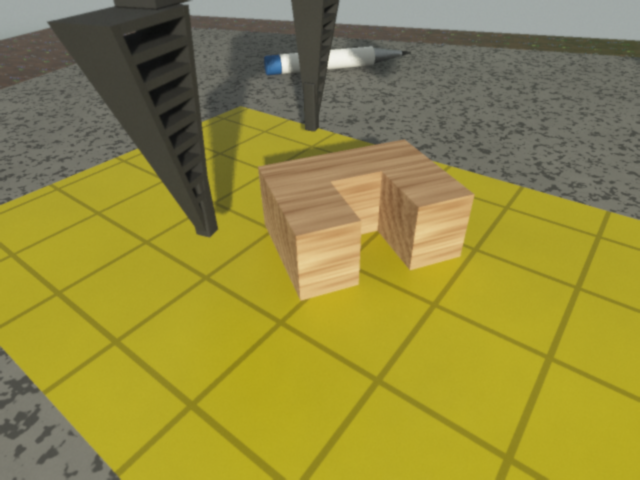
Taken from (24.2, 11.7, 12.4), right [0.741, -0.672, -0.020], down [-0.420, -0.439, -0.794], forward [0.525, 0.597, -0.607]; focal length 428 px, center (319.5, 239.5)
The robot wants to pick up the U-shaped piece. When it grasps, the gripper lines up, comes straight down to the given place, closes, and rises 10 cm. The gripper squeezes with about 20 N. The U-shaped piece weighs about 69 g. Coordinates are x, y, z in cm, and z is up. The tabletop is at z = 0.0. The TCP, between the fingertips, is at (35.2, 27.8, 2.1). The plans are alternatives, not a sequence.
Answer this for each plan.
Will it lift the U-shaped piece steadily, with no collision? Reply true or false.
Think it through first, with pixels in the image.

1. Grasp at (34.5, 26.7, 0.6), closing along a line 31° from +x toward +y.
Open fingertips: (228, 278) and (308, 164)
Their height above the table: 0.6 cm
Way in: clear.
The fingers overlap it by 2.7 cm from their tips.
They meet a corner or a slope.
That's too steep for friction to hold.
Answer: false

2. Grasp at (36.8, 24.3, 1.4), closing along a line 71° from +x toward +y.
Open fingertips: (303, 153) and (400, 260)
Their height above the table: 1.4 cm
Way in: clear.
The fingers overlap it by 1.8 cm from their tips.
Width at the pads: 2.5 cm
Once gripped, the pads press on it head-on.
Weight: about 69 g
Center of mass: (355, 207), 1.4 cm horizontally from the middle of where it's gripped
The pads can hold that.
Answer: true

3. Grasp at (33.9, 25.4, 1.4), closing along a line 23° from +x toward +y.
Open fingertips: (214, 283) and (327, 164)
Their height above the table: 1.4 cm
Way in: clear.
The fingers overlap it by 1.9 cm from their tips.
They meet a corner or a slope.
That's too steep for friction to hold.
Answer: false
